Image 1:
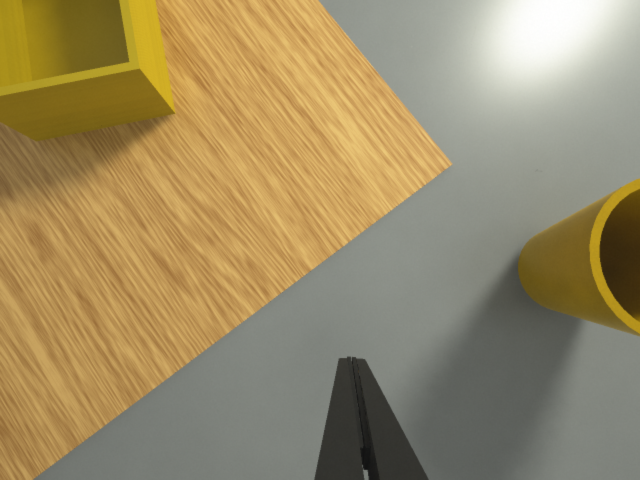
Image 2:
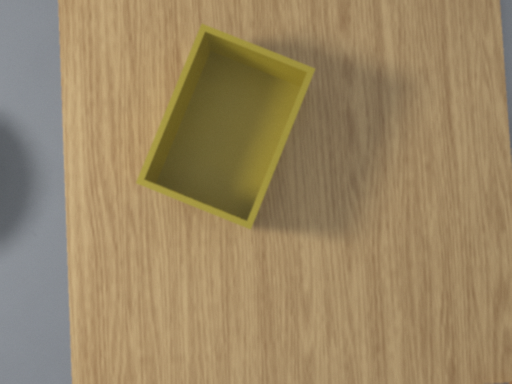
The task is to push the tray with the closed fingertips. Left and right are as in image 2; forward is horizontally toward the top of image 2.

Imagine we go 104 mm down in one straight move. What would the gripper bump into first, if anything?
The table
